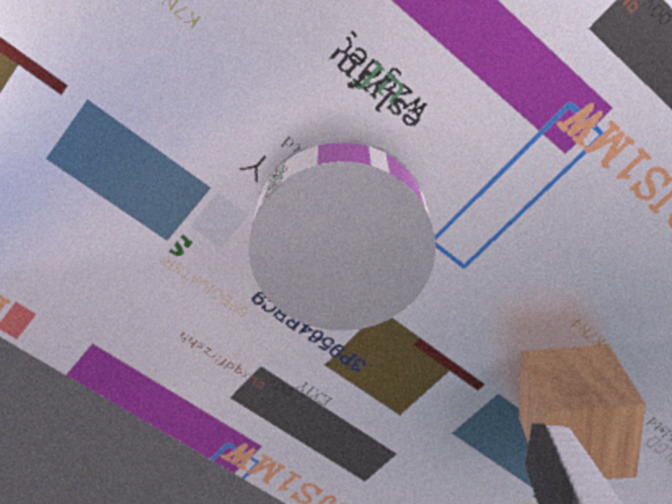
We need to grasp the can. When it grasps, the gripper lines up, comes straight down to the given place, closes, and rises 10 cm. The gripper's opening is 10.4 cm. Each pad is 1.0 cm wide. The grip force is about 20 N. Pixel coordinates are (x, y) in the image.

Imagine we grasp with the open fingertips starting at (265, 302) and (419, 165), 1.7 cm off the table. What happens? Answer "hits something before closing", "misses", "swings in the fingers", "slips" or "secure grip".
secure grip
